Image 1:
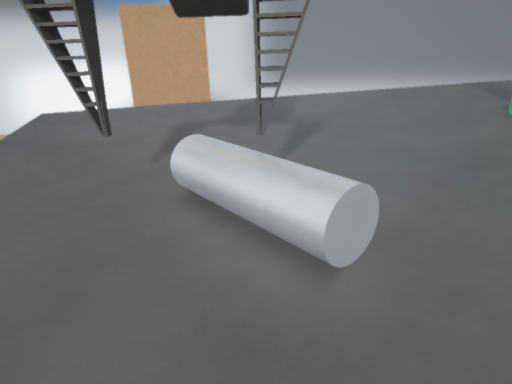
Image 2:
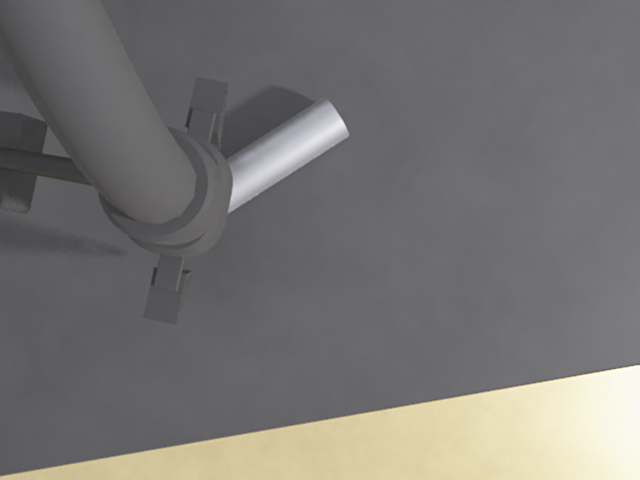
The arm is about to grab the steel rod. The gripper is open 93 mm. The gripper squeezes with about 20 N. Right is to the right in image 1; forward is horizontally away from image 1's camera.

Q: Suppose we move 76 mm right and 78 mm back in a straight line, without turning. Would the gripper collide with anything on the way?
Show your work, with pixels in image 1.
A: Path of the gripper's tip: (182, 135) to (327, 172)
Height above the table: 36 mm to 36 mm
Nothing is in the way.
Answer: No.
